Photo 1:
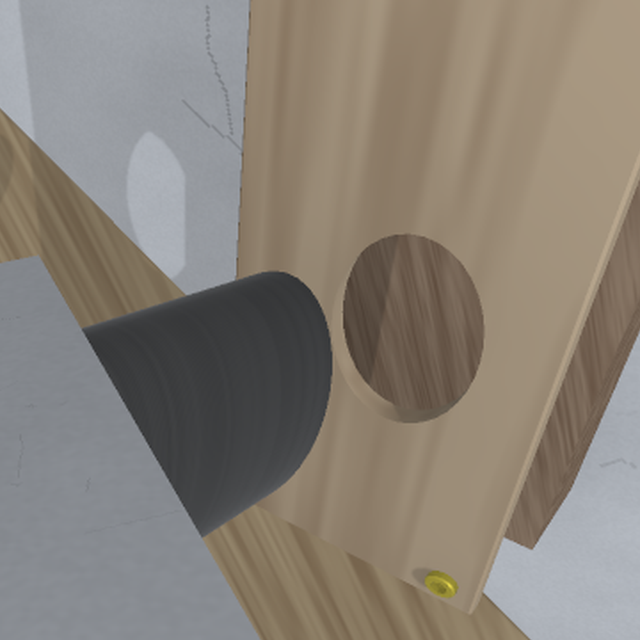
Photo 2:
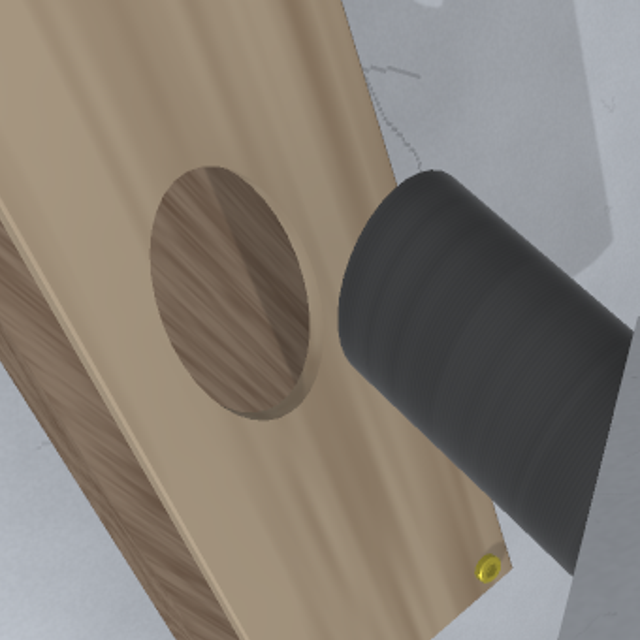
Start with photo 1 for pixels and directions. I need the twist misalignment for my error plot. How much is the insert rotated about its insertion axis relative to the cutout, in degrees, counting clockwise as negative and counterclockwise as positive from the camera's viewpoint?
4°
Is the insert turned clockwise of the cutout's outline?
No.
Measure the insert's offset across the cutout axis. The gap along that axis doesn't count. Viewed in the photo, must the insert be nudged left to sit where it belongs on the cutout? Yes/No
No
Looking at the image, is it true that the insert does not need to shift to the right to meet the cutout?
No
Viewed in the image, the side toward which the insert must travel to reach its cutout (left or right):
Right
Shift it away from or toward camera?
Toward
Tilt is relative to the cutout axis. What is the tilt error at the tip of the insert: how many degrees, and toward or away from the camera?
26° away from the camera
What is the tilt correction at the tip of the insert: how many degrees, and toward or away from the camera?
26° toward the camera
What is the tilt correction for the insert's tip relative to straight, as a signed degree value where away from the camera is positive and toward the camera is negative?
-26°
